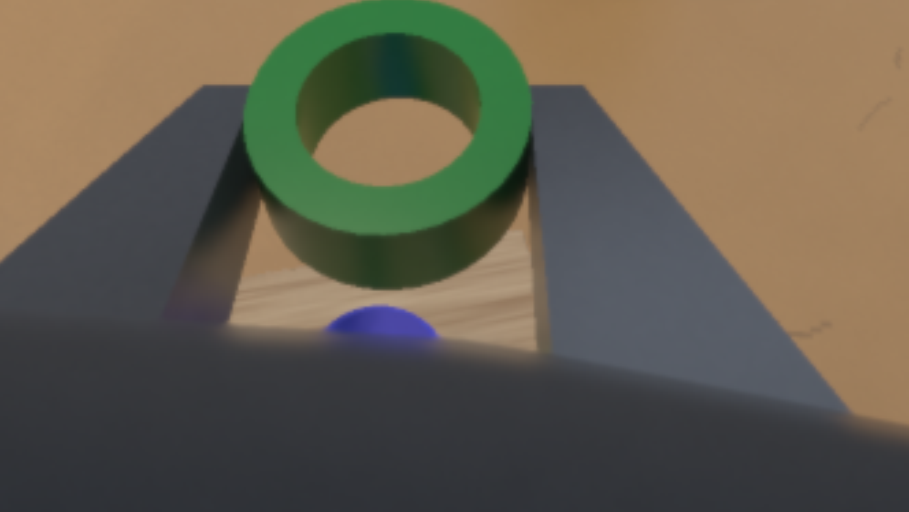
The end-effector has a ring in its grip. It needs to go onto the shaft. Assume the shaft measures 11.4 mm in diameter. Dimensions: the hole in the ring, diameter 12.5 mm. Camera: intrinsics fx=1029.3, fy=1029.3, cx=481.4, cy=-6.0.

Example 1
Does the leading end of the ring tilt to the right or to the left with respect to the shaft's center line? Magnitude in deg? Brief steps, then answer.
Leading end at (396, 168)
10 mm back along its center line: (386, 87)
If it were straight, that would be at (406, 82)
The difference has a component of 19.2 px to the left
At about 15.17 px/mm, that's 19.2 / 15.17 = 1.3 mm
Its tail end leans asin(1.3 / 10) = 7° that way, so its leading end points to the right
=> Right, 7°
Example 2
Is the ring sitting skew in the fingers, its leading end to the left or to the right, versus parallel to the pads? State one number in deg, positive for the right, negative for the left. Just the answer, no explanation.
0
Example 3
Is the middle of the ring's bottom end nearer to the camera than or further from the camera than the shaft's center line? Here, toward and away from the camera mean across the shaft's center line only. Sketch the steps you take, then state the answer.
Leading end at (396, 168), shaft at (379, 370)
Gap along the axis ≈ 14.0 mm
Pushed straight on, it lands at (384, 264)
Its miss has a component of 105.3 px further from the camera
Scale that way ≈ 11.75 px/mm
Offset = 105.3 / 11.75 = 9.0 mm
=> Further
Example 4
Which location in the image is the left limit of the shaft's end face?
(314, 363)
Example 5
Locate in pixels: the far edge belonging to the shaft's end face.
(386, 309)
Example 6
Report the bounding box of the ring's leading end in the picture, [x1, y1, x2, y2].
[263, 63, 527, 291]
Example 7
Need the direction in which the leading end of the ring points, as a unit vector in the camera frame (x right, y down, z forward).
[0.00, 0.66, 0.75]
